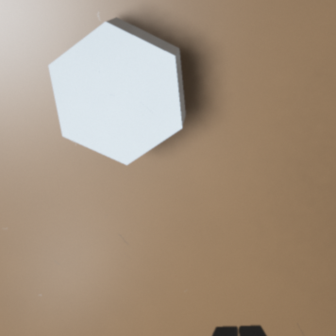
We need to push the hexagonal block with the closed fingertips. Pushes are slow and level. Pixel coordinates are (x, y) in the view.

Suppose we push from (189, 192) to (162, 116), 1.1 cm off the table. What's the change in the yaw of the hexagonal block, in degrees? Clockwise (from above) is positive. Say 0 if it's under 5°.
-10

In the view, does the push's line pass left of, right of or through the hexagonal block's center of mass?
Right of it

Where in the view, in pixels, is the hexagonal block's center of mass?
(121, 91)

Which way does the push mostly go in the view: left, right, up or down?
up
